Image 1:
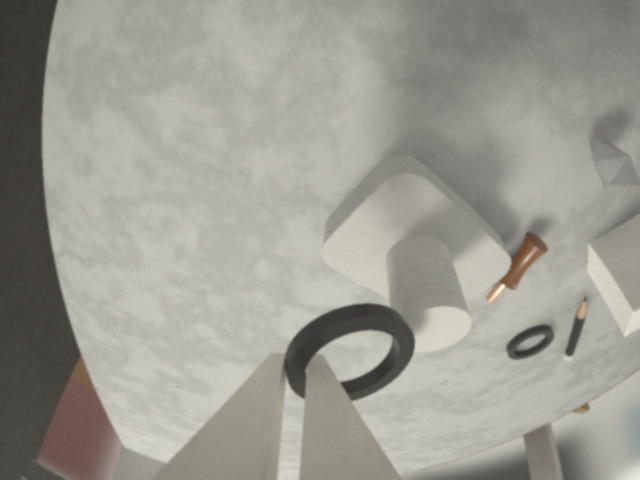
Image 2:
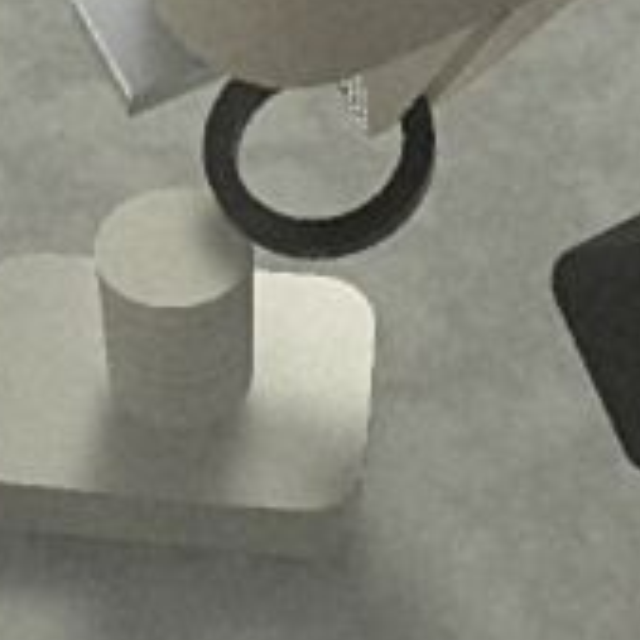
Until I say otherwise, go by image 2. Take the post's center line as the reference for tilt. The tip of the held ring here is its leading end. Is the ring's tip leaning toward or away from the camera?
It's leaning away from the camera.
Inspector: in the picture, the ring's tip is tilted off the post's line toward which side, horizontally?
Right
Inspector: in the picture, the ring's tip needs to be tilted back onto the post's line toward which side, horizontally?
Left
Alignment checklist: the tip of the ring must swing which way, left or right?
left
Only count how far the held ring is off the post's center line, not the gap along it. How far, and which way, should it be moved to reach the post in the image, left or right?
24 mm left
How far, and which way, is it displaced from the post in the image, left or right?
24 mm right
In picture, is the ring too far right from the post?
Yes
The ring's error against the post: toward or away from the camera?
Away
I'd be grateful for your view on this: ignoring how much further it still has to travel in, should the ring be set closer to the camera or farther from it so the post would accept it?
closer
